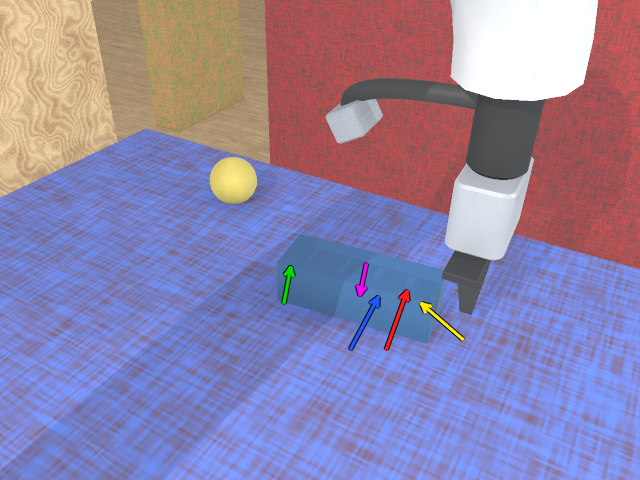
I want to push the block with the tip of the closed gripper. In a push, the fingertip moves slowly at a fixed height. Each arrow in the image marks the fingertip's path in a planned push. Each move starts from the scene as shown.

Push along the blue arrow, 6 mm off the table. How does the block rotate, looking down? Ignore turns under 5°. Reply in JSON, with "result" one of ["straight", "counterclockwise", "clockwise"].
{"result": "counterclockwise"}

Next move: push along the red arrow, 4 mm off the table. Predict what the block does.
It slides, and turns counterclockwise by about 50° (seen from above).

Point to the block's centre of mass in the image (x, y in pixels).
[360, 285]
